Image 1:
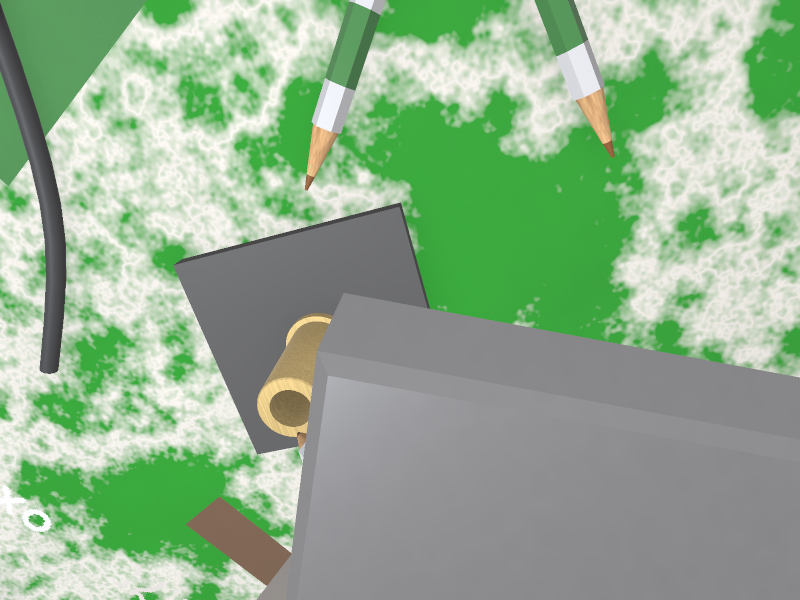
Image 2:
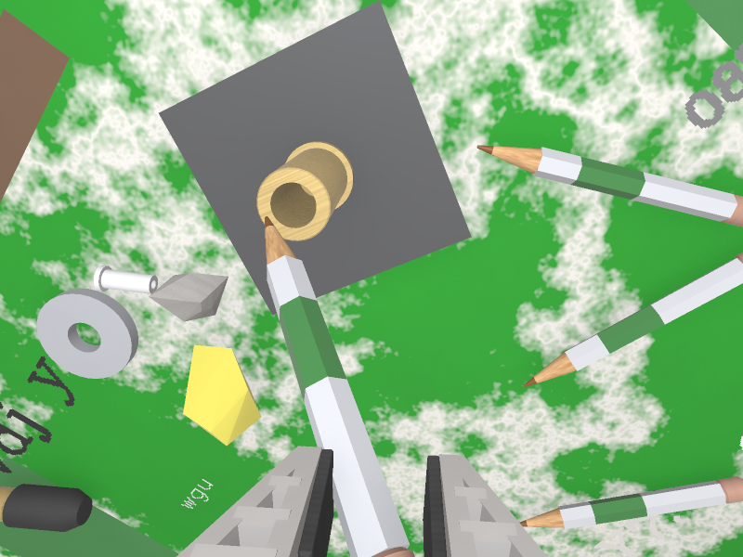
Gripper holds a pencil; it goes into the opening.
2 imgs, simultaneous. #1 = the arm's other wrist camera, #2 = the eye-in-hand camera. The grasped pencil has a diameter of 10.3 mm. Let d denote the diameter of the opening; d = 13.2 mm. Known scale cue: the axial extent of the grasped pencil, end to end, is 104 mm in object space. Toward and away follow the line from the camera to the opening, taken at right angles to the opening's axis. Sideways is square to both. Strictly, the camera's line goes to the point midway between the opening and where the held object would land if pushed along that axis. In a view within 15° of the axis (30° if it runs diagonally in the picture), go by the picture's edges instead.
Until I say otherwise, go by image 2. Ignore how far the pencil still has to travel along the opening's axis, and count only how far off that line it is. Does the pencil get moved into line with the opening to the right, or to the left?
right
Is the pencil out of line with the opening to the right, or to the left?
left
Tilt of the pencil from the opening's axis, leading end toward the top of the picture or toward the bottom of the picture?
up
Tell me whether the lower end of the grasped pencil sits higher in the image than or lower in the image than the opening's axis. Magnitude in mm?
3.2 mm lower
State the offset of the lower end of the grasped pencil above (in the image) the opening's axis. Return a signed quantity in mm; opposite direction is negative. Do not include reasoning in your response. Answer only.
-3.2
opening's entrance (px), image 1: (290, 408)
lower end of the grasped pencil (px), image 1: (298, 433)
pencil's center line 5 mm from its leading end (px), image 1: (302, 437)
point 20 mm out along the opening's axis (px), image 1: (272, 449)
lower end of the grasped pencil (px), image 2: (266, 217)
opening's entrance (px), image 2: (293, 205)
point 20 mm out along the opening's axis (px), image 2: (276, 224)
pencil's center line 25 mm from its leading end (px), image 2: (286, 277)
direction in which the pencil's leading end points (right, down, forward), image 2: [-0.35, -0.69, 0.63]
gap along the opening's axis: 1.4 mm
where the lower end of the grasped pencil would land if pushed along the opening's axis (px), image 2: (267, 216)
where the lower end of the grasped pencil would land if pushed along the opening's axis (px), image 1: (299, 431)
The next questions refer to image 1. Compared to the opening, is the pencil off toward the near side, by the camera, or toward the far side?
Toward the far side, 6.5 mm.
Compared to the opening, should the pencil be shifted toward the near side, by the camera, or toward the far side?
Toward the near side, 6.5 mm.
